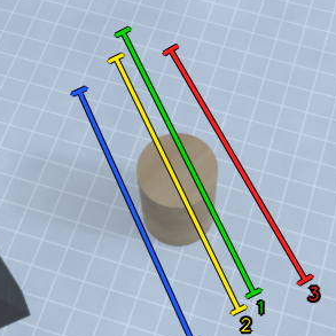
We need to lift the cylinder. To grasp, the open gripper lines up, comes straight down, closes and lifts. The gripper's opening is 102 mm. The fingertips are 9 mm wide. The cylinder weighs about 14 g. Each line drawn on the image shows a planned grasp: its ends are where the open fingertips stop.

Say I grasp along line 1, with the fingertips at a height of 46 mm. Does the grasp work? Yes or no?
No
